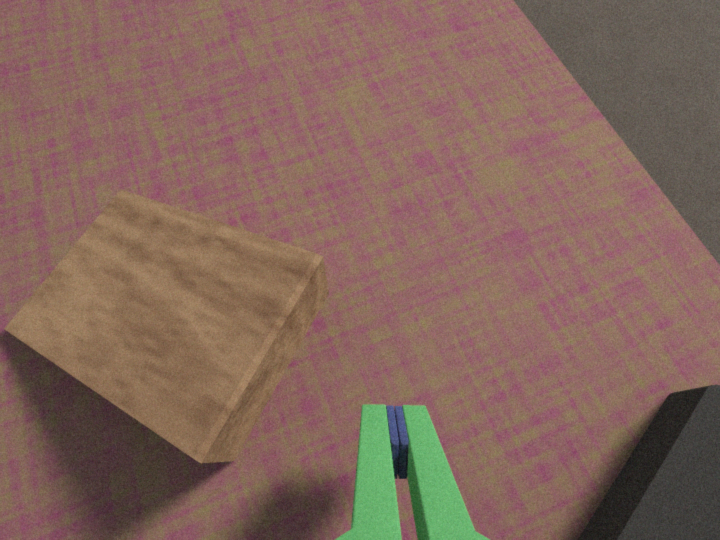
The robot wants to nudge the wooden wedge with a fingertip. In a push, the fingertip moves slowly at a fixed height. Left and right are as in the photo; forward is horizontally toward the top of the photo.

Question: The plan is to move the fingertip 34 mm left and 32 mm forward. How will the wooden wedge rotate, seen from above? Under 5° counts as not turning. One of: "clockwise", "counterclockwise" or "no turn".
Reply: counterclockwise

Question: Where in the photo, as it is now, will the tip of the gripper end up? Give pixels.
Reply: [272, 303]

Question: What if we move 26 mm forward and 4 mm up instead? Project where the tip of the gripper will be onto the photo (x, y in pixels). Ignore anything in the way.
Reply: [391, 320]

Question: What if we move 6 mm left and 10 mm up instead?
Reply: [370, 418]

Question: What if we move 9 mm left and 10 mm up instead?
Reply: [360, 418]

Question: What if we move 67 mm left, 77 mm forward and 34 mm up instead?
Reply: [131, 93]

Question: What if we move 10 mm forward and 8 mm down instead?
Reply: [389, 386]
